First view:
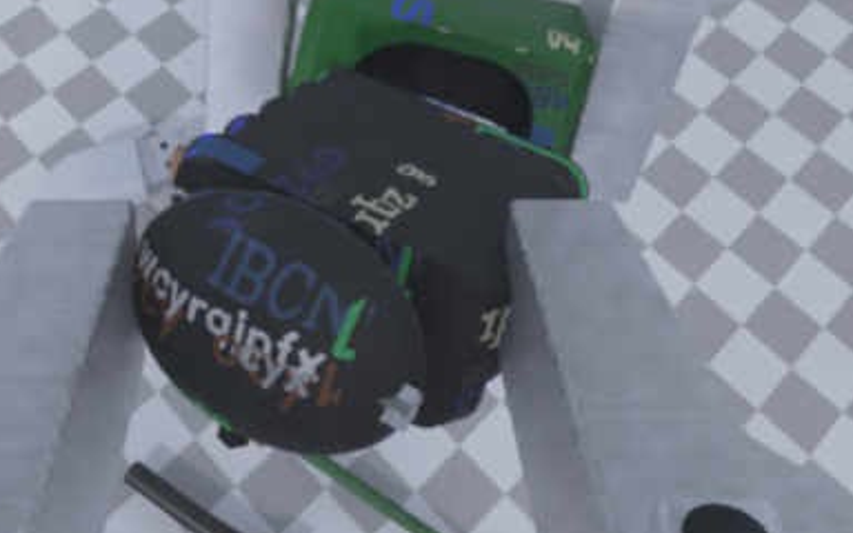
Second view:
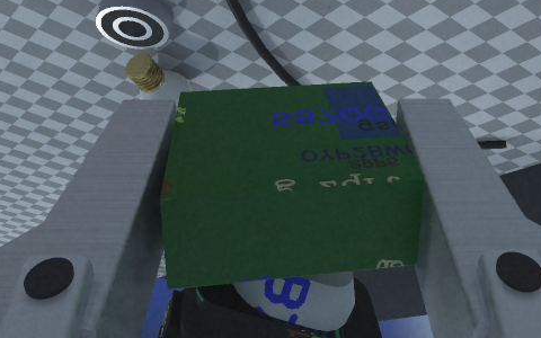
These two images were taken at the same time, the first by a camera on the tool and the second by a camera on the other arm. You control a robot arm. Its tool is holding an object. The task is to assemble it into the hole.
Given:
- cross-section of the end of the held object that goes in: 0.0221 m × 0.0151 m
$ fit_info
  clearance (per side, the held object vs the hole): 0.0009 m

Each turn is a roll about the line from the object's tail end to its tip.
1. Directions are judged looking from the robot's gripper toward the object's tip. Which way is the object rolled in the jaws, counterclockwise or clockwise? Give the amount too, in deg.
14° clockwise

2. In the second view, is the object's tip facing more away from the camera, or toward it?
Toward
